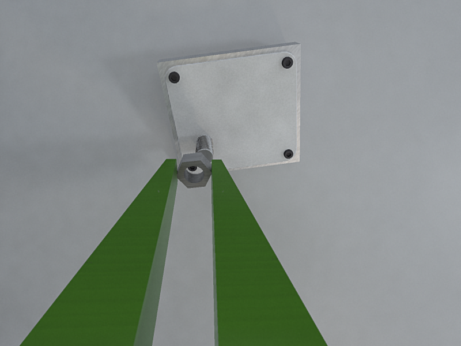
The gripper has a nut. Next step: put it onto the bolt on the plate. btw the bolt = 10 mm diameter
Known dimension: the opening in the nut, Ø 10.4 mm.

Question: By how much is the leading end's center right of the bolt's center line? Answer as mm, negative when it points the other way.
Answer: -4.8

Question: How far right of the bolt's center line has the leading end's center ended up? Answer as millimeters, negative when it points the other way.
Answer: -4.8

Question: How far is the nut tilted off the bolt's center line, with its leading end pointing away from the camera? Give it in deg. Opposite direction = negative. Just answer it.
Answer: -4

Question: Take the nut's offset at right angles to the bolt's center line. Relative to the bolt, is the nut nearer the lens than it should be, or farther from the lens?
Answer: Farther

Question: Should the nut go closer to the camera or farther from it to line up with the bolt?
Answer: Closer
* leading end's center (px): [195, 166]
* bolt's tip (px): [204, 157]
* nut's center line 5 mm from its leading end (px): [194, 171]
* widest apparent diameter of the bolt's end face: 18 px
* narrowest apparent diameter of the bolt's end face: 16 px
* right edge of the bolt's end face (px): [213, 157]
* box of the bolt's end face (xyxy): [195, 149, 213, 165]
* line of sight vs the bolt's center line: 26°
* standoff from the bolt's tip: 3.3 mm
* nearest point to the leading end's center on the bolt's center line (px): [204, 159]
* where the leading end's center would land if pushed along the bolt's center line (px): [195, 163]
